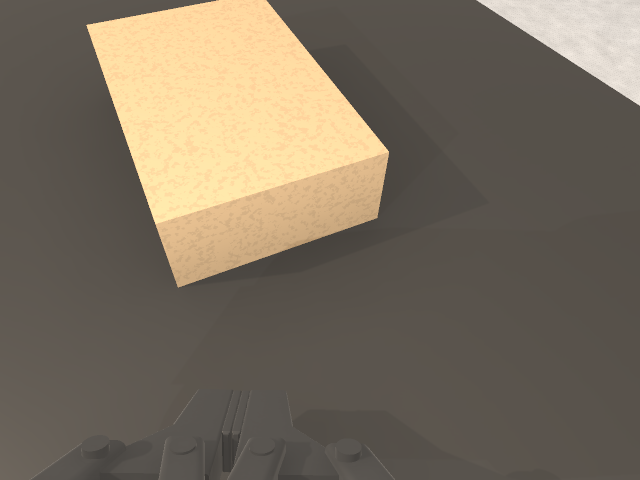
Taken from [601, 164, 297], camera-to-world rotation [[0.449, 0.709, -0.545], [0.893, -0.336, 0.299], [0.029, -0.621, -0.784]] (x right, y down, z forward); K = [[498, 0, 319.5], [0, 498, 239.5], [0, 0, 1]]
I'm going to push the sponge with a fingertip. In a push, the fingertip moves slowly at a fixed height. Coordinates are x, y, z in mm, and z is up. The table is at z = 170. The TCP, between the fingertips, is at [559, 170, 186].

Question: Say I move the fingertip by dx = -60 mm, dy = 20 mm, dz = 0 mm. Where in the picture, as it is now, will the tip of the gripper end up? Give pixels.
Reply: [232, 201]

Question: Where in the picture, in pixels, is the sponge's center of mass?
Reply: [225, 117]

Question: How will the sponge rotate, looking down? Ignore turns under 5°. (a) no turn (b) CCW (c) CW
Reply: a
